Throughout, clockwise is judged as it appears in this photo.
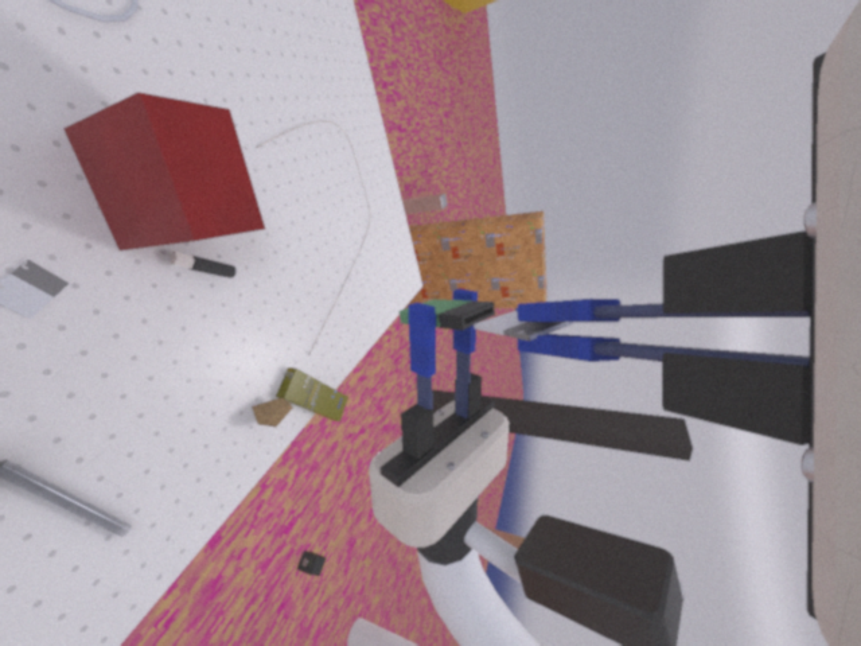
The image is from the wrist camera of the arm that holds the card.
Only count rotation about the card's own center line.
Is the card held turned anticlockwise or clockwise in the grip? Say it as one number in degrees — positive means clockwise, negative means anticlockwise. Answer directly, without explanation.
-14
